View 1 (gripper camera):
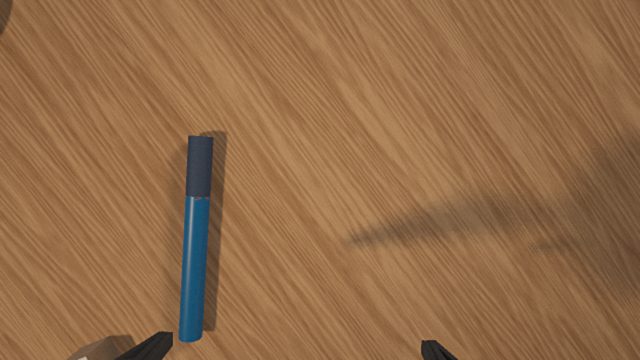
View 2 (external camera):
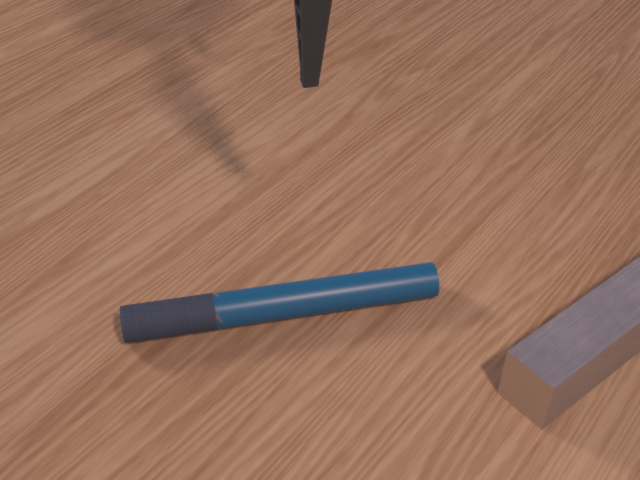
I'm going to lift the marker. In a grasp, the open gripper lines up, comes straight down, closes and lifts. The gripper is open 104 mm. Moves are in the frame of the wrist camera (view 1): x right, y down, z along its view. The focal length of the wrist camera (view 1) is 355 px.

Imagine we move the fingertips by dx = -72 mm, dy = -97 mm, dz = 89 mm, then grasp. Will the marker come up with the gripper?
Yes.

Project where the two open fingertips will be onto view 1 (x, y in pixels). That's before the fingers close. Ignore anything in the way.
(121, 134) and (276, 138)

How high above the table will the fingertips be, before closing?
8 mm
